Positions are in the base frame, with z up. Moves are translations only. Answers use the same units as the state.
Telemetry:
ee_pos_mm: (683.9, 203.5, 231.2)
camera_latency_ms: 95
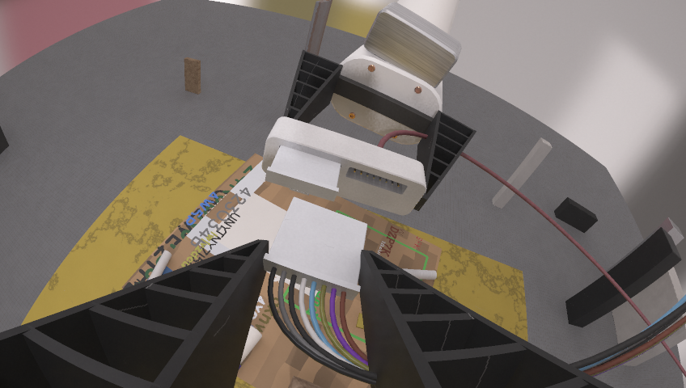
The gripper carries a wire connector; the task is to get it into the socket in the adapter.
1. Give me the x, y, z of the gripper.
(683.9, 203.5, 231.2)
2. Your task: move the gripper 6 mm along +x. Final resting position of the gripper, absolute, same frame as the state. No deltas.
(689.9, 203.5, 231.2)
